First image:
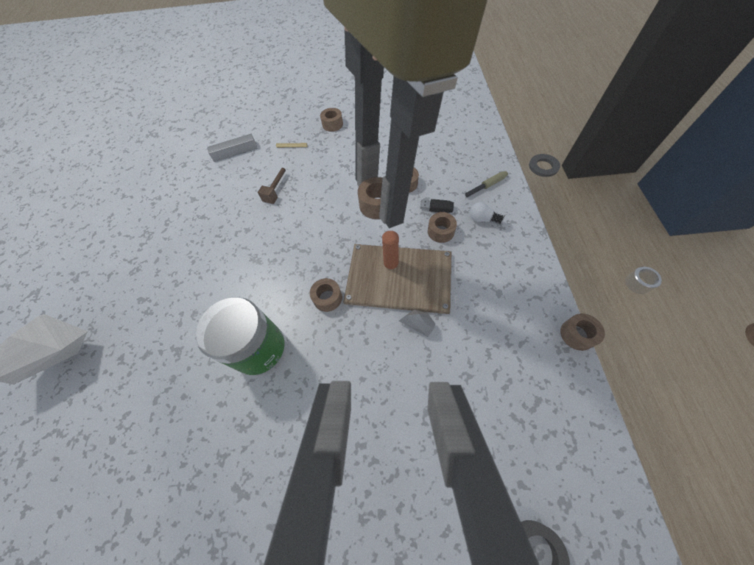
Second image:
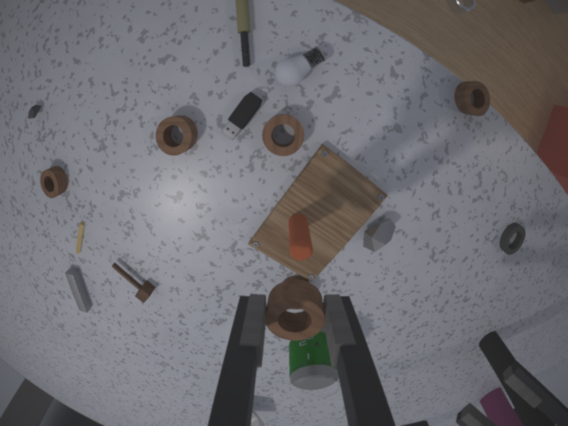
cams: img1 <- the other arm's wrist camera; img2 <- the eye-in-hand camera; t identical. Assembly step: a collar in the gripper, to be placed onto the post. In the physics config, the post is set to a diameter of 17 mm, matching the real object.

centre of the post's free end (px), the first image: (390, 236)
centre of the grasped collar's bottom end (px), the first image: (378, 205)
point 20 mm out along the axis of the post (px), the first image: (390, 223)
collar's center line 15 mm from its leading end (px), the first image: (377, 192)
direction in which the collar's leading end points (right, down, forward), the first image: [0.05, 0.51, 0.86]
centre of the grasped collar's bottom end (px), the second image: (295, 301)
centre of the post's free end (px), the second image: (301, 252)
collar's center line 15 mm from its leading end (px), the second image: (294, 318)
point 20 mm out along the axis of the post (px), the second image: (303, 267)
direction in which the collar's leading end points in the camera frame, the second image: [0.04, -0.36, 0.93]
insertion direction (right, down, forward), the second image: [0.00, -0.39, 0.92]
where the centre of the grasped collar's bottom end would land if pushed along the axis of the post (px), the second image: (293, 261)
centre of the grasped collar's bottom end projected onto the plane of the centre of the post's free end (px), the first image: (380, 235)
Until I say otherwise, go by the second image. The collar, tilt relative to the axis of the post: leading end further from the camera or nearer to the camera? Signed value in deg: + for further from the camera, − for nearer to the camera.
2
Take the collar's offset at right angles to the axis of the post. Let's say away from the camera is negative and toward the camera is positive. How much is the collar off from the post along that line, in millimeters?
-7.7 mm
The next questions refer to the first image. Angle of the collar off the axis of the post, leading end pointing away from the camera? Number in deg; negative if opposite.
-3
